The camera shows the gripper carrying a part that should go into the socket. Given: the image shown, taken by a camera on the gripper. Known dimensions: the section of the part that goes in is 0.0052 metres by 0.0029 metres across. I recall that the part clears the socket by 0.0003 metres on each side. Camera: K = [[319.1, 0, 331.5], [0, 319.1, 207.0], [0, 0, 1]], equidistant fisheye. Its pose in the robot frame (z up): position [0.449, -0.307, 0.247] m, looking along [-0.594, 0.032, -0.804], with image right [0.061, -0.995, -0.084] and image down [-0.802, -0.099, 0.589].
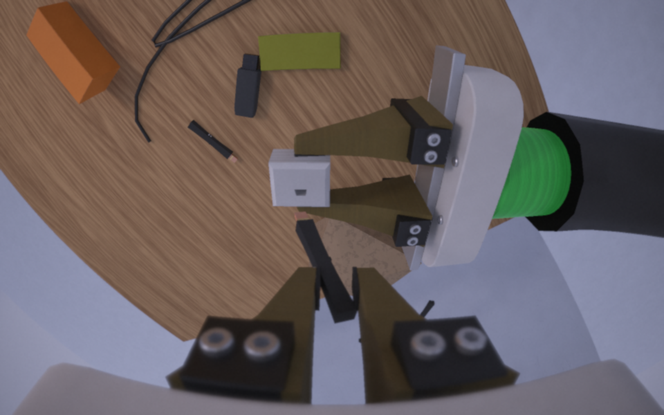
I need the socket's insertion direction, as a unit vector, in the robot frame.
[0.00, 0.09, -1.00]
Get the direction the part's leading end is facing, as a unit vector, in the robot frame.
[0.01, 0.42, -0.91]
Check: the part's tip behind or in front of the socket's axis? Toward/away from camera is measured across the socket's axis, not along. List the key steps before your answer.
Leading end at [299, 214], socket at [300, 192]
Gap along the axis ≈ 13.3 mm
Pushed straight in, it lands at [301, 197]
Its miss has a component of 4.6 px away from the viewer
Scale that way ≈ 1.75 px/mm
Offset = 4.6 / 1.75 = 2.6 mm
Final answer: behind
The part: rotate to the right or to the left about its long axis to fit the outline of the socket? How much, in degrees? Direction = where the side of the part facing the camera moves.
left, 9°
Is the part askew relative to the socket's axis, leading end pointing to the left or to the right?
left
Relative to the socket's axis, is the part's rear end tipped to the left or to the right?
right
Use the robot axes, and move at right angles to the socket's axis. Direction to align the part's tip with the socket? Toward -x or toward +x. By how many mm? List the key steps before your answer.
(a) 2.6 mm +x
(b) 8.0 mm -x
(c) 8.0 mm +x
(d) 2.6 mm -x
Move to the right ≈ -0.7 mm, along [-0.10, -0.99, -0.09]
Move away from the viewer ≈ -2.6 mm, along [-0.99, 0.10, 0.01]
x: -0.7 × -0.1 + -2.6 × -0.99 = 2.6 mm
Final answer: a
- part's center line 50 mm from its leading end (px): [340, 304]
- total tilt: 20°
